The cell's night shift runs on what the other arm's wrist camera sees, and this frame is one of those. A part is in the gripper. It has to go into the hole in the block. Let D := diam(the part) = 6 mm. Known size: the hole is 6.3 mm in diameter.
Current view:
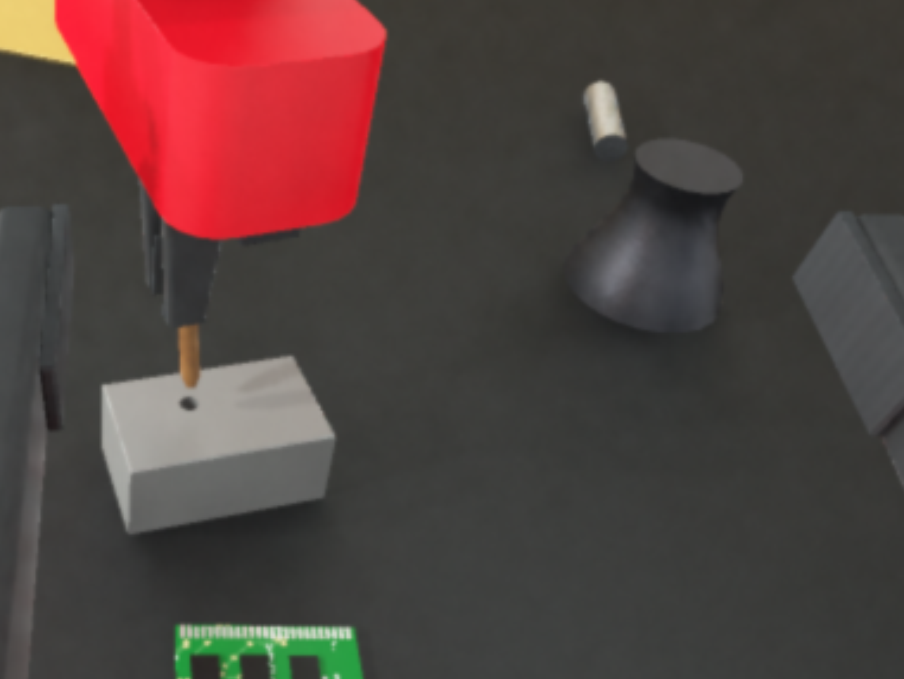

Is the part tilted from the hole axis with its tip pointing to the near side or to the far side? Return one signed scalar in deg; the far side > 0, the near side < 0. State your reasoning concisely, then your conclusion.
If it were straight, the part would be seen about 46° from end-on
It's seen about 64° from end-on
Its upper end leans 64 - 46 = 18° to the far side, so its tip points to the near side
Answer: -18
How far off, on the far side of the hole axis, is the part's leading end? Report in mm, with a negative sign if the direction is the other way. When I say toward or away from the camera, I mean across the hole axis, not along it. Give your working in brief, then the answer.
Tip at (191, 386), hole at (189, 403)
Gap along the axis ≈ 8.7 mm
Pushed straight in, it lands at (189, 406)
Its miss has a component of 2.6 px to the near side
Scale that way ≈ 2.21 px/mm
Offset = 2.6 / 2.21 = 1.2 mm
Answer: -1.2
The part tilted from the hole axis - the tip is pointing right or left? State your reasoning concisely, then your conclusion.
Tip at (191, 386)
10 mm back along its center line: (189, 357)
If it were straight, that would be at (192, 362)
The difference has a component of 3.6 px left
At about 3.23 px/mm, that's 3.6 / 3.23 = 1.1 mm
Its upper end leans asin(1.1 / 10) = 6° that way, so its tip points right
Answer: right
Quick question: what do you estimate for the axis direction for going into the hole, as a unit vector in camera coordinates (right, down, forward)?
[-0.05, 0.78, 0.62]
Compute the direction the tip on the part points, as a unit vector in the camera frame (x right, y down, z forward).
[0.05, 0.93, 0.36]
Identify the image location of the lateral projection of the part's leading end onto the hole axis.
(190, 383)
